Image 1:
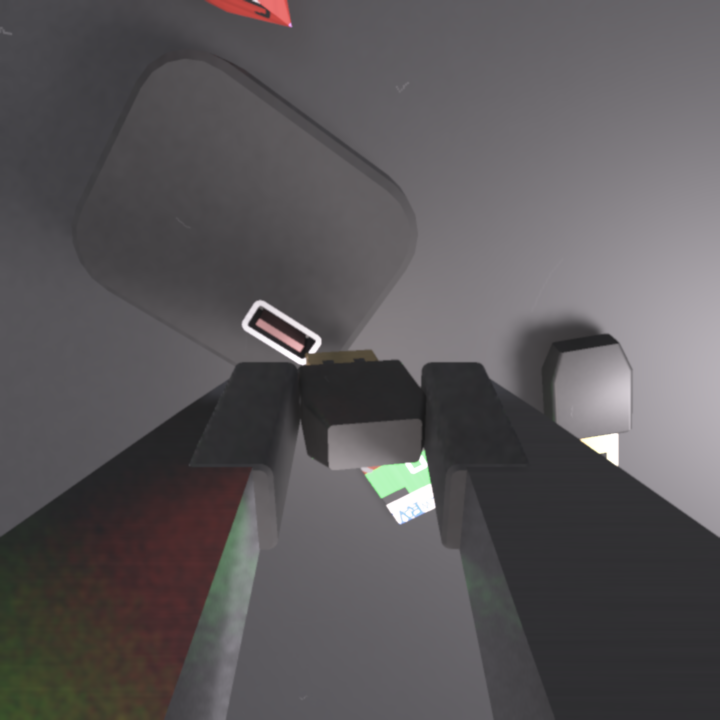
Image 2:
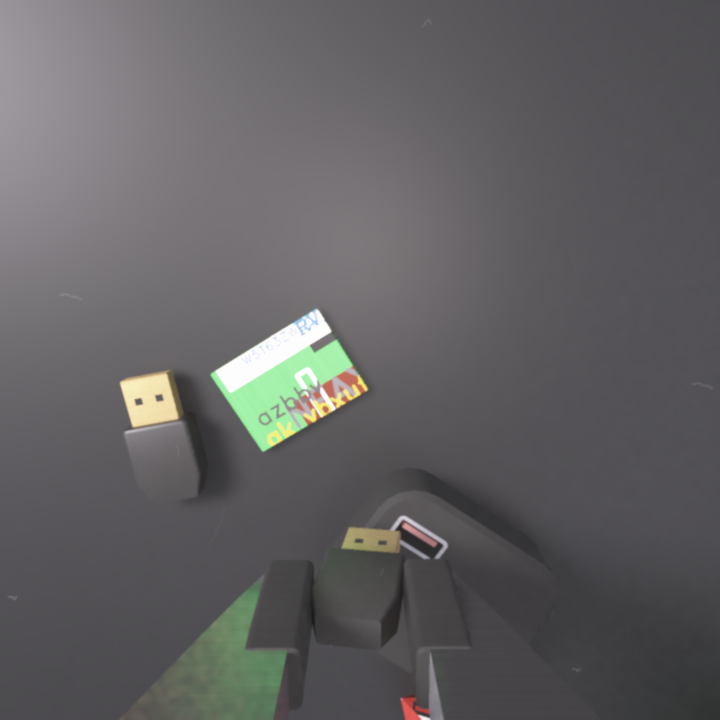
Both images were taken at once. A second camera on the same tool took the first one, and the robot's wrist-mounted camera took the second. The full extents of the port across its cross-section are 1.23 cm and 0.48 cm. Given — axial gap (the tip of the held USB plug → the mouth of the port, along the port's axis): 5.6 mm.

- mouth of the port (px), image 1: (281, 333)
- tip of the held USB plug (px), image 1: (339, 362)
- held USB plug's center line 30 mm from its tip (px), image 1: (371, 435)
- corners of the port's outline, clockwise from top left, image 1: (259, 304), (317, 340), (303, 360), (246, 325)
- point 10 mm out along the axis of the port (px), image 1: (275, 353)
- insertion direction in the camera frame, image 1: [-0.01, -0.41, 0.91]
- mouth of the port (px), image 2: (418, 539)
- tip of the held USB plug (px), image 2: (374, 537)
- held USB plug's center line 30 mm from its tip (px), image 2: (350, 623)
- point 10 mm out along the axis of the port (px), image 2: (422, 560)
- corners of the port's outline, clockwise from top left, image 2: (402, 518), (444, 545), (432, 559), (391, 533)
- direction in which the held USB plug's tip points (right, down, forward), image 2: [0.17, -0.28, 0.94]
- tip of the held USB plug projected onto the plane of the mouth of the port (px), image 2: (374, 526)
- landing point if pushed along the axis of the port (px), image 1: (339, 351)

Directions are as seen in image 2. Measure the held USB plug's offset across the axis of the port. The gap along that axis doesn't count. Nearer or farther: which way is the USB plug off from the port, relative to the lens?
Nearer

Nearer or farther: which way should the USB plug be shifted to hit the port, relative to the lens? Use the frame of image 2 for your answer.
Farther

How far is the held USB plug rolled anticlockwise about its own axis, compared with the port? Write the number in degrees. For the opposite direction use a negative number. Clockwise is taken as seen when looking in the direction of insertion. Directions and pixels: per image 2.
35

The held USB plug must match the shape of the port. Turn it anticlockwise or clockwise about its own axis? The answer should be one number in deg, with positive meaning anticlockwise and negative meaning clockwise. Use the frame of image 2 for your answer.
-35

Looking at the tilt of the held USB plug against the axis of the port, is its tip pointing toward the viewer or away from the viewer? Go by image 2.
toward

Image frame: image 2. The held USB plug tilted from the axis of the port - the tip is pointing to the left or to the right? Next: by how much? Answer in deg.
right, 10°

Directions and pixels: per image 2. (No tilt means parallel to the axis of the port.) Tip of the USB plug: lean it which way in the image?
Left

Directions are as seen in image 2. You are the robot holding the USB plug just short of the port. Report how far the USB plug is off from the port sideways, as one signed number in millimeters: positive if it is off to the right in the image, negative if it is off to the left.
-10.2 mm

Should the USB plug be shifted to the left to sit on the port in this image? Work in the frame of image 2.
No

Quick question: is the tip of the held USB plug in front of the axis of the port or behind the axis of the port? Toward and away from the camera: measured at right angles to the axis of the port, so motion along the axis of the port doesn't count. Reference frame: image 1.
behind

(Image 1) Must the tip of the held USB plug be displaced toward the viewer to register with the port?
yes
